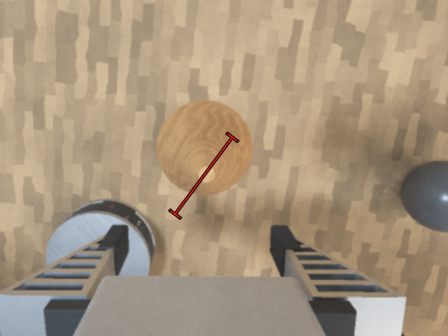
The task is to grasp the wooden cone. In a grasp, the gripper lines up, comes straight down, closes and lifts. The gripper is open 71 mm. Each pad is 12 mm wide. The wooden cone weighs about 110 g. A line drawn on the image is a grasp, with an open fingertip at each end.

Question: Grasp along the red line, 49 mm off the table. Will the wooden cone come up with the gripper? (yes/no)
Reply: yes
